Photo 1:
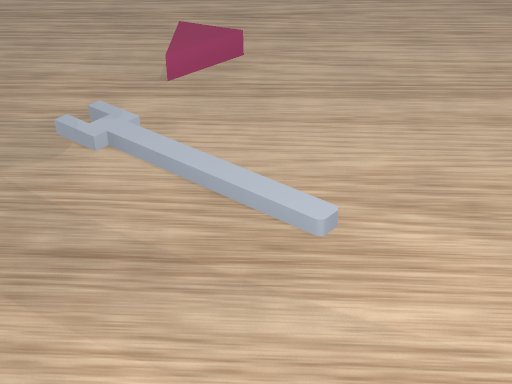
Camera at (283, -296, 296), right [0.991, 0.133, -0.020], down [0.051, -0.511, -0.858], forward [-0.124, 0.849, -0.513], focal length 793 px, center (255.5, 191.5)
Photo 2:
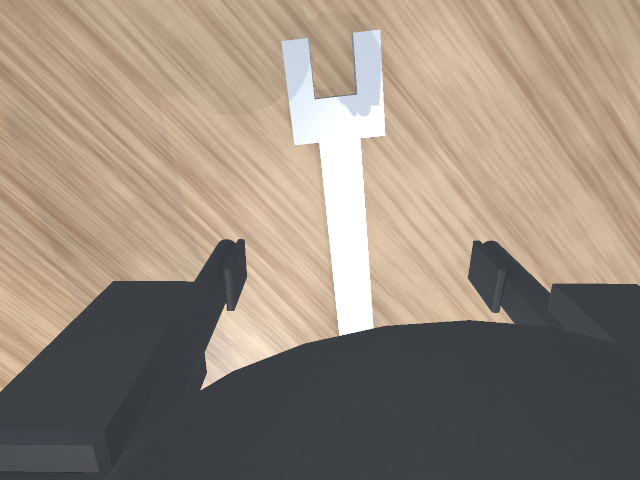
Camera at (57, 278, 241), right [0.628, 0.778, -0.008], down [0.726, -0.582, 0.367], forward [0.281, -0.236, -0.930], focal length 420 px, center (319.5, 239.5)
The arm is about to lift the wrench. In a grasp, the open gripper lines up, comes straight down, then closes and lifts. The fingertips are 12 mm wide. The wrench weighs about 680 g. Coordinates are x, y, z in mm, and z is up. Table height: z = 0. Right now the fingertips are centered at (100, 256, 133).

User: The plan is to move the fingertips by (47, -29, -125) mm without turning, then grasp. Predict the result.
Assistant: It's held firmly, and lifts cleanly.

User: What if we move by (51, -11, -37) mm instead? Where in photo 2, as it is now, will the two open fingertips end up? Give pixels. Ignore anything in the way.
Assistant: (327, 327) and (484, 328)

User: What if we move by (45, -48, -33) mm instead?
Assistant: (248, 368) and (400, 369)
